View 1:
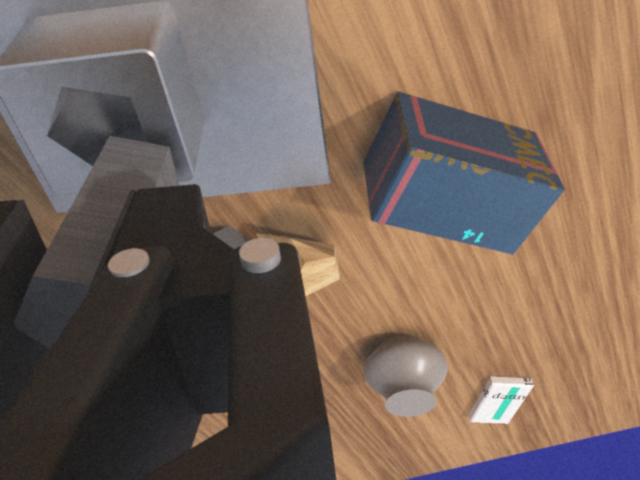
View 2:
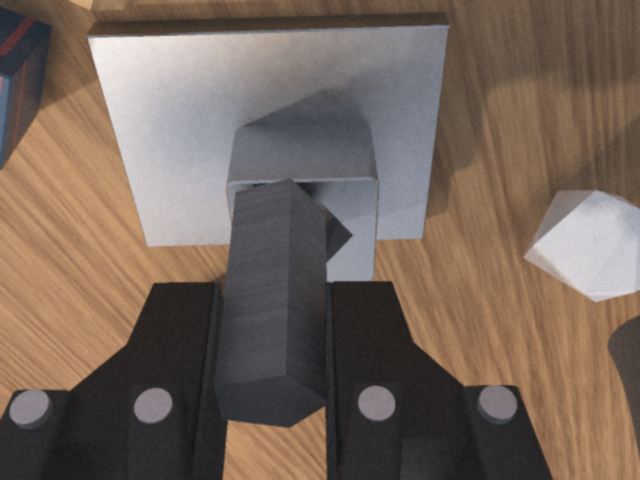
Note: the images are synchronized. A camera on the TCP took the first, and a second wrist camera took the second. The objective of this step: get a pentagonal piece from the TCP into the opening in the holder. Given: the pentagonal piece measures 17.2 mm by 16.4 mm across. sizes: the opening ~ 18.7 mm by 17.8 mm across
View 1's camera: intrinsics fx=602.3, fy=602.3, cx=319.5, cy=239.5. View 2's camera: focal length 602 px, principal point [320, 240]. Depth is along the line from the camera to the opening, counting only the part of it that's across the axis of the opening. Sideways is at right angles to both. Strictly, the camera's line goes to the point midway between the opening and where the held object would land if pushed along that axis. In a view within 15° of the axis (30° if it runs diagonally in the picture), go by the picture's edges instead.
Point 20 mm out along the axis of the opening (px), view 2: [305, 311]
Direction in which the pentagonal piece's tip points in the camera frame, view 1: [-0.02, -0.61, 0.80]
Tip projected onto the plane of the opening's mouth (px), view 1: [140, 166]
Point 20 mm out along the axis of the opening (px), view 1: [69, 201]
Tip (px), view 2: [277, 211]
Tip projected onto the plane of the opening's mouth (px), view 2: [277, 202]
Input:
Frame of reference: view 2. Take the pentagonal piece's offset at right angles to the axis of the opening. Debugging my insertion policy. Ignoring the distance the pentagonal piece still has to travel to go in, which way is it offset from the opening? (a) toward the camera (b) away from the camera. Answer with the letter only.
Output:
a
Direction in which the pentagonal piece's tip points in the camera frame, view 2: [-0.02, -0.75, 0.66]
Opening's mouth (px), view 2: [304, 236]
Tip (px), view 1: [137, 175]
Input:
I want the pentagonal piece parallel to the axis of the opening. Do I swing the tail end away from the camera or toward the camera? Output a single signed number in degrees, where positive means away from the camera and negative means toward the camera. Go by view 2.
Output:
-7
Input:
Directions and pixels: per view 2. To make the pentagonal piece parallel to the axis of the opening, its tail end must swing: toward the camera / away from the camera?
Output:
Toward
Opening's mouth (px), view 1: [98, 129]
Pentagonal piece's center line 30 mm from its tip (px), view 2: [271, 350]
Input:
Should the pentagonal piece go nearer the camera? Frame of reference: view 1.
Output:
Yes
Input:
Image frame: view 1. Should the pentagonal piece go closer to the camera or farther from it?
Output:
Closer
